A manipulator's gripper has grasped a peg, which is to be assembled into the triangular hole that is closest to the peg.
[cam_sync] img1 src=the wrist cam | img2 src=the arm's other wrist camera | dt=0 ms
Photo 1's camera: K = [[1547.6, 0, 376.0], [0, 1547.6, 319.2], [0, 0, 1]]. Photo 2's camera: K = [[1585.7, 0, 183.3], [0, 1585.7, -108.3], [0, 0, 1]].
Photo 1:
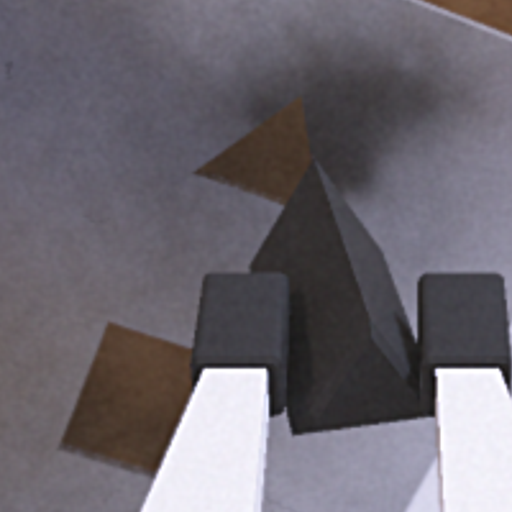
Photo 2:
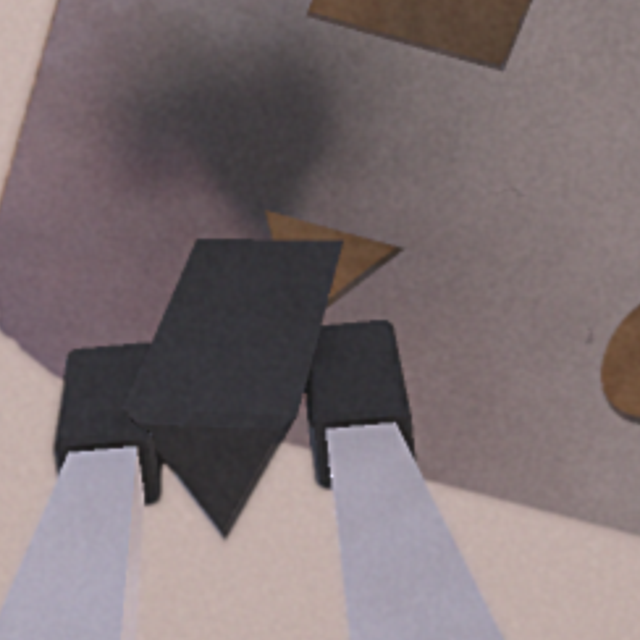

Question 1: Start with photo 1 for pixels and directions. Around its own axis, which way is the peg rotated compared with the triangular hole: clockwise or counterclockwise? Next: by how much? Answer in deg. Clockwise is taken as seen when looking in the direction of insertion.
counterclockwise, 23°

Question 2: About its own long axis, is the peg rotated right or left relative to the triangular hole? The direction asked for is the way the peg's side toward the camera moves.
left

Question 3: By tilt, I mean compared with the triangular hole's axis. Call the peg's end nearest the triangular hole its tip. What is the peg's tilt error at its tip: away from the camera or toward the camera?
The tip is off by 3° toward the camera.

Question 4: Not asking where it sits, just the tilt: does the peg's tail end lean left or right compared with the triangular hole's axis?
right

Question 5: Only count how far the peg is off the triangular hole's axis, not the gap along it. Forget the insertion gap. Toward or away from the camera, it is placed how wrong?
Too far away from the camera
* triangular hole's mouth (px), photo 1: (271, 163)
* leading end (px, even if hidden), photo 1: (313, 221)
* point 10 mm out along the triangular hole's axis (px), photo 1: (268, 205)
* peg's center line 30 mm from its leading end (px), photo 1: (368, 387)
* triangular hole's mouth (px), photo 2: (321, 264)
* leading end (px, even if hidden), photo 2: (275, 273)
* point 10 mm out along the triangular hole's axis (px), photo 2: (326, 319)
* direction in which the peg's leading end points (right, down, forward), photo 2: [0.23, -0.30, 0.93]
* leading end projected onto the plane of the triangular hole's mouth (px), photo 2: (274, 237)
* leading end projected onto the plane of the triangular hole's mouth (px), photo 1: (314, 192)
